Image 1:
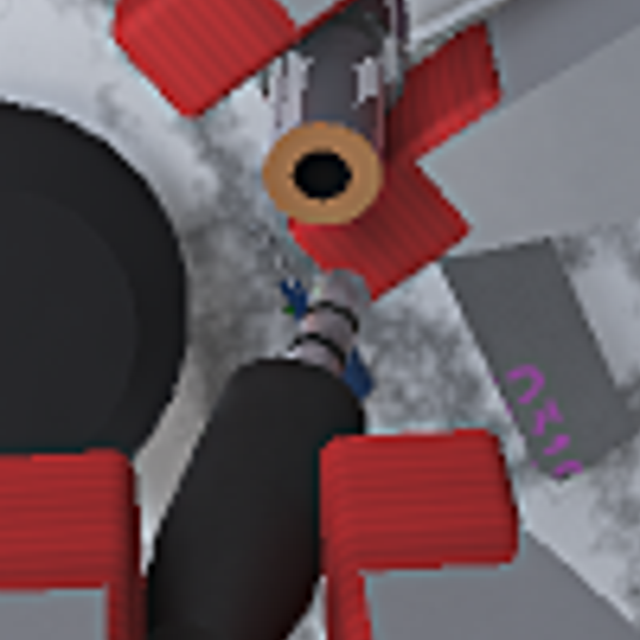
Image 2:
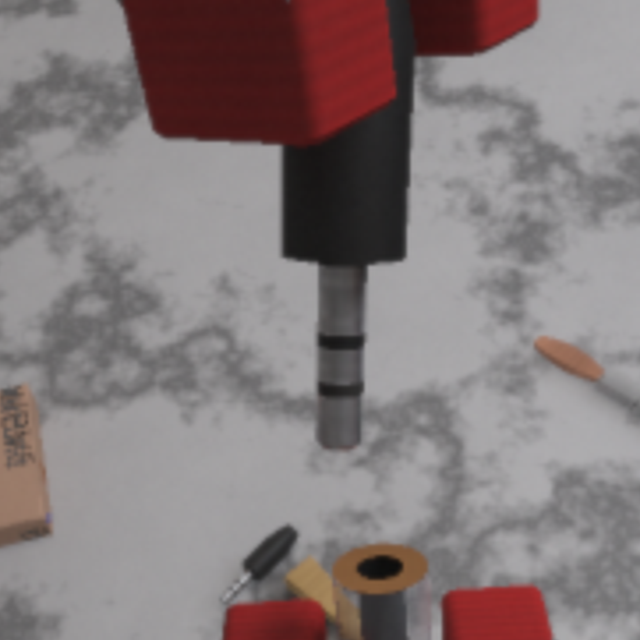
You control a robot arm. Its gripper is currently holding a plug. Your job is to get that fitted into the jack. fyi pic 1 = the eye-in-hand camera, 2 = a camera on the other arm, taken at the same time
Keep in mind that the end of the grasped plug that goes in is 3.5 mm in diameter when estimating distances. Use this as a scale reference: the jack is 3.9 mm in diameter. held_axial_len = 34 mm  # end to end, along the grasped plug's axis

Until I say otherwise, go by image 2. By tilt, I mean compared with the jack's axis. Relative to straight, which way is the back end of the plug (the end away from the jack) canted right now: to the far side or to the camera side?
Far side
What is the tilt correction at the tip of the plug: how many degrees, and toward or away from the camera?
8° away from the camera
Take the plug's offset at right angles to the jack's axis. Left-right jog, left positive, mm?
-2.6 mm
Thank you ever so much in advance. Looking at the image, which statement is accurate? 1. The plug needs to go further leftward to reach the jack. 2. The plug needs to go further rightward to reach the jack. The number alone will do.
2
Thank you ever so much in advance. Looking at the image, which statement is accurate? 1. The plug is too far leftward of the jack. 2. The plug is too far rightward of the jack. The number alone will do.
1
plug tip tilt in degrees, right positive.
-6
